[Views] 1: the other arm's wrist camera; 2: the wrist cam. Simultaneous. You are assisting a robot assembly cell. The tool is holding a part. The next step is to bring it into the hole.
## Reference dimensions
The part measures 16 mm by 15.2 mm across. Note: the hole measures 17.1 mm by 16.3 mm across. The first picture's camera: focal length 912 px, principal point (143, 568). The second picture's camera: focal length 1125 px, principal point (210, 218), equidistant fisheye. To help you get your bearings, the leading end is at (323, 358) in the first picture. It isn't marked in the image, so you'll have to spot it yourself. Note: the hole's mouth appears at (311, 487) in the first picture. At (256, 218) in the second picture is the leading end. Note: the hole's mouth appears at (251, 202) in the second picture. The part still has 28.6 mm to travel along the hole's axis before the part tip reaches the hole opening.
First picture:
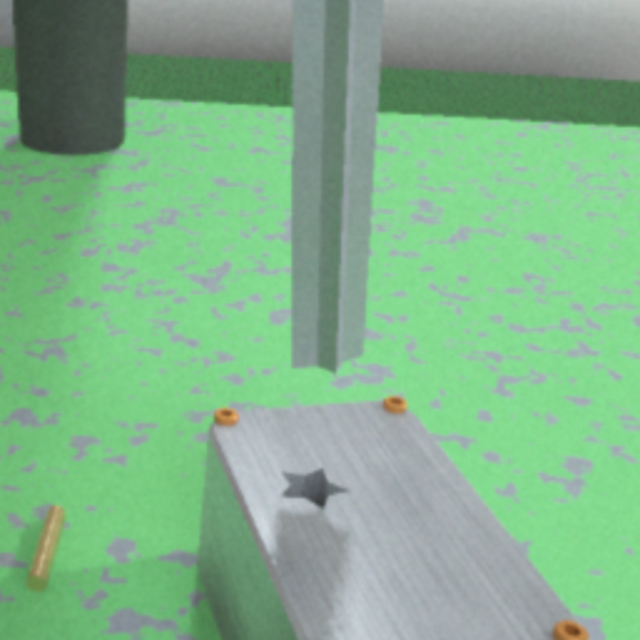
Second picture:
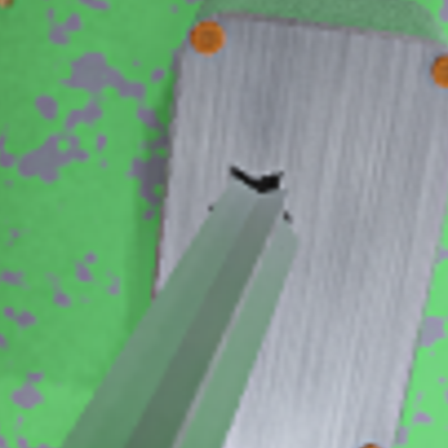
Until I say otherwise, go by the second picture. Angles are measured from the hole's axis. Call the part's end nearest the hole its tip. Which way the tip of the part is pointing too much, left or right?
It points too much to the right.
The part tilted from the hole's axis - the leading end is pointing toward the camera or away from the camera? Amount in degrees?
Away, 2 deg
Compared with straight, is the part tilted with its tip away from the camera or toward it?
It's tilted with its tip away from the camera.
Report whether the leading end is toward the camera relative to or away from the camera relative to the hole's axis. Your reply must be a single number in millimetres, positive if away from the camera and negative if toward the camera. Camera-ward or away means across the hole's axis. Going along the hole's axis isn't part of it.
-8
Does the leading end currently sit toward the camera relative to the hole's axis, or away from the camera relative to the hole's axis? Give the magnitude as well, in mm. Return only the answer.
Toward, 8 mm
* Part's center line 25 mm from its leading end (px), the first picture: (326, 244)
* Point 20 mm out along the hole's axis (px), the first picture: (324, 411)
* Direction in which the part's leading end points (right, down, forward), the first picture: [0.10, 0.77, 0.64]
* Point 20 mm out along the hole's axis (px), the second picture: (246, 240)
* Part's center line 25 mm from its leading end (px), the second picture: (230, 270)
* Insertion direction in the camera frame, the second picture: [0.08, -0.36, 0.93]
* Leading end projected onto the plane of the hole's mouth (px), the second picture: (262, 165)
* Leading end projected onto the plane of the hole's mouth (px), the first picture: (305, 468)
